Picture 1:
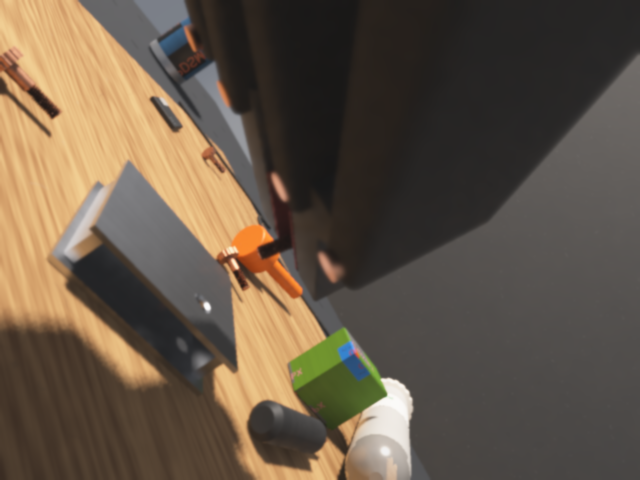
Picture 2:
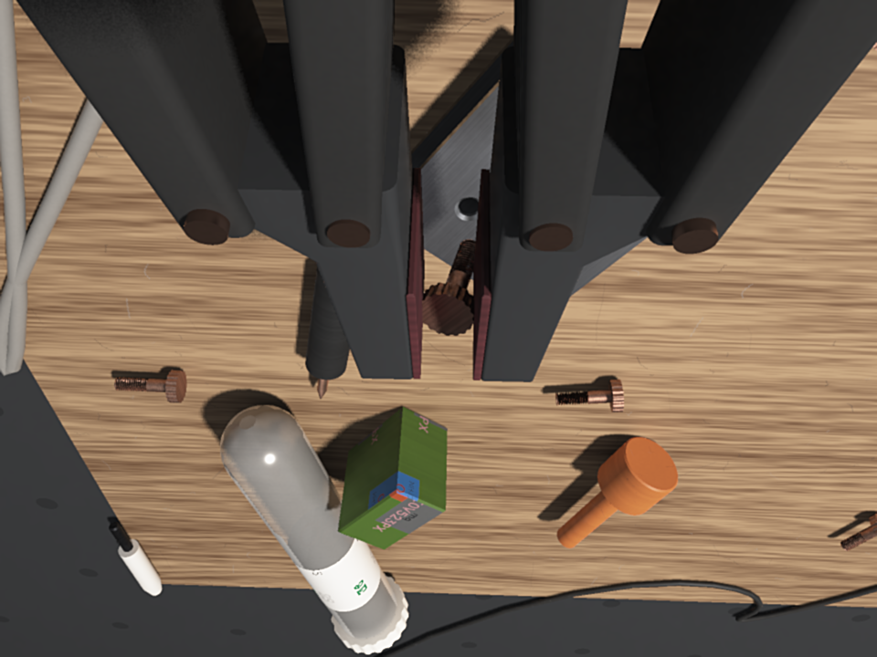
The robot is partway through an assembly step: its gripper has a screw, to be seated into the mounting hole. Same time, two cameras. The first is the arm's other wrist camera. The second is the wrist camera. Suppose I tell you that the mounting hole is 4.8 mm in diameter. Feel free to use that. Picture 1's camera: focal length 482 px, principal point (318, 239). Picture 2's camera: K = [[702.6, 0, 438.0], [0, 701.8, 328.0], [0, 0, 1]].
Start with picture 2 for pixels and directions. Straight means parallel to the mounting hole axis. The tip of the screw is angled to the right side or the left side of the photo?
It is angled to the right side.
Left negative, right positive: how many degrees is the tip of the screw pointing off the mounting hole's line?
12.9°
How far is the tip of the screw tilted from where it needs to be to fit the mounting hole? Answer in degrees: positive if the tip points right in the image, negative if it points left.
+12.9°
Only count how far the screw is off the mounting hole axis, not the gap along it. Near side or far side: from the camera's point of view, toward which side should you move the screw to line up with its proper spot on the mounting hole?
Far side
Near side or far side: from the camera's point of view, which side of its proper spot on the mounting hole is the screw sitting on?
Near side
